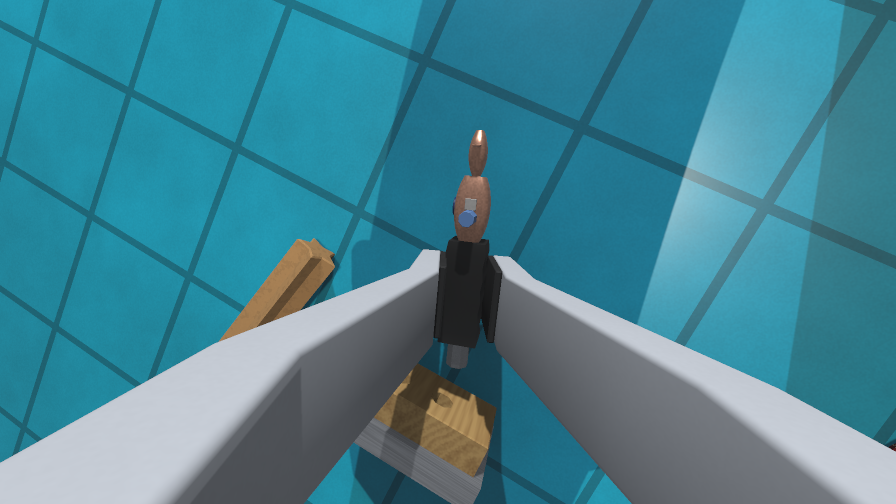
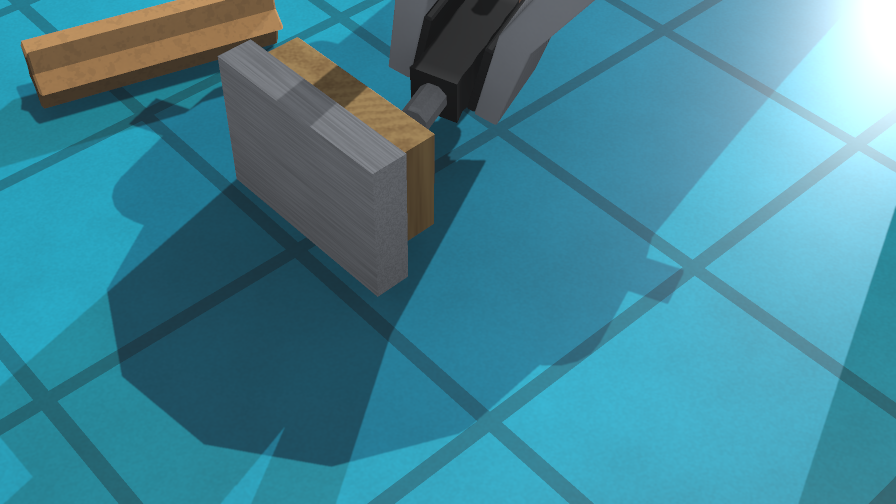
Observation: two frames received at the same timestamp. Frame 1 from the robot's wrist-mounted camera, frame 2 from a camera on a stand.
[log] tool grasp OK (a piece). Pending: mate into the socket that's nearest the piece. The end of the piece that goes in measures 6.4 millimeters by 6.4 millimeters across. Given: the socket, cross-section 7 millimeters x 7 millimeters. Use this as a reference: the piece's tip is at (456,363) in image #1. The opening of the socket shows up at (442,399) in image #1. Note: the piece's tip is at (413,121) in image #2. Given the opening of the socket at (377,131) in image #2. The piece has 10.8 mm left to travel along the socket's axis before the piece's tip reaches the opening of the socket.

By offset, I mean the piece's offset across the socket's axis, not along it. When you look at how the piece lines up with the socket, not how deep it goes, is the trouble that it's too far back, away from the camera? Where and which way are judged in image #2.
Yes
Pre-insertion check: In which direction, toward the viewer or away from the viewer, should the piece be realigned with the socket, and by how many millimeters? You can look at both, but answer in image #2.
Toward the viewer, 4.0 mm
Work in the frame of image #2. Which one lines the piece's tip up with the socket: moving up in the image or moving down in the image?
Up
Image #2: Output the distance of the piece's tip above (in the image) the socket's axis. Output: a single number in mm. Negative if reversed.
-2.2
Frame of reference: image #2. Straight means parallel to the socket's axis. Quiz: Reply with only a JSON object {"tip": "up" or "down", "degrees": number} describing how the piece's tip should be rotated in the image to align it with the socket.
{"tip": "up", "degrees": 18}
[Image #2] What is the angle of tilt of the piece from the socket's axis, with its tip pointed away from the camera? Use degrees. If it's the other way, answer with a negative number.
-8
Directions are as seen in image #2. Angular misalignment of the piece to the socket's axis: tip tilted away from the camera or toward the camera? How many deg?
8° toward
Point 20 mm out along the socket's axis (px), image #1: (469,344)
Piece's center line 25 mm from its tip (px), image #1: (464,288)
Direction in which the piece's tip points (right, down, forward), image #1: [-0.09, 0.98, 0.20]
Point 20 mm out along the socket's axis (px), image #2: (448,89)
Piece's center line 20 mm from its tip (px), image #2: (457,63)
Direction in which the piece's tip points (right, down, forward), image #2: [-0.47, 0.70, -0.53]
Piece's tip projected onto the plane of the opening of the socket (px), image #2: (375,144)
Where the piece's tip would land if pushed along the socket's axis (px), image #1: (442,392)
